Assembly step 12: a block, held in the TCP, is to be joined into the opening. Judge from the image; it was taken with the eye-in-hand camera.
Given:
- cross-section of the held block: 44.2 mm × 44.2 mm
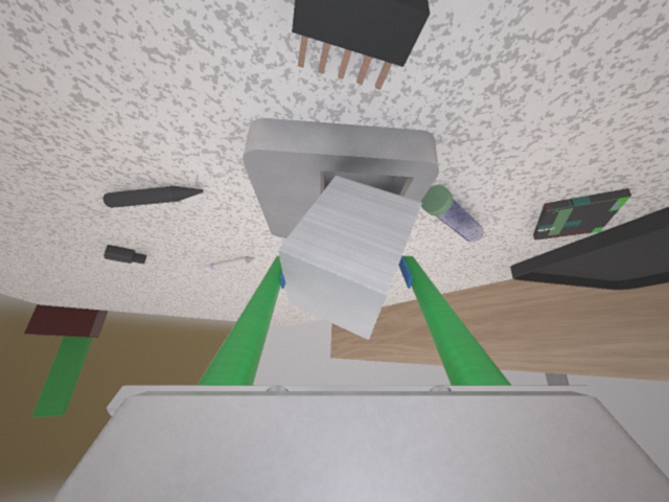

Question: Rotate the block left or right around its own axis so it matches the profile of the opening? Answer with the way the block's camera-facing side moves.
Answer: right

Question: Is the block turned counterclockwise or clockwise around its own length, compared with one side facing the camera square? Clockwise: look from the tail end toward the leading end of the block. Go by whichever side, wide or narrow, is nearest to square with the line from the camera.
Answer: counterclockwise

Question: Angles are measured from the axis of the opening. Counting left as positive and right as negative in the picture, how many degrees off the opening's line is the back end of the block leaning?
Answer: 20.8°

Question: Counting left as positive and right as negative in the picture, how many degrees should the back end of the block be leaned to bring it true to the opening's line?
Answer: -20.8°

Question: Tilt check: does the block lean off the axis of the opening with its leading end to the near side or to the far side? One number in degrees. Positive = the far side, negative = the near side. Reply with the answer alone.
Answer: +20.1

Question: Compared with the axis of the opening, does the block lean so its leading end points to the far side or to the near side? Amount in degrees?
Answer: 20.1° to the far side

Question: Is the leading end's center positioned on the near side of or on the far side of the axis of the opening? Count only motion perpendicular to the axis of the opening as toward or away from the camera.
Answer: near side

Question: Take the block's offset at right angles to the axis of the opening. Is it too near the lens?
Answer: Yes

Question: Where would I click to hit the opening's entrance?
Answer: (360, 199)

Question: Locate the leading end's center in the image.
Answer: (370, 220)

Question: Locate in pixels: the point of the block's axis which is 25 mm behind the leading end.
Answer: (353, 252)

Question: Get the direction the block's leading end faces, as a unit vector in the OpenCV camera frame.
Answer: [0.42, -0.70, 0.58]

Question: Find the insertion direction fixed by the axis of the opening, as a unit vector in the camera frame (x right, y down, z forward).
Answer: [0.04, -0.93, 0.36]

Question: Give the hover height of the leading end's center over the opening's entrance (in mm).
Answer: 19.1

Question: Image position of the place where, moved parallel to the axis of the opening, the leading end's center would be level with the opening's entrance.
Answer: (370, 191)
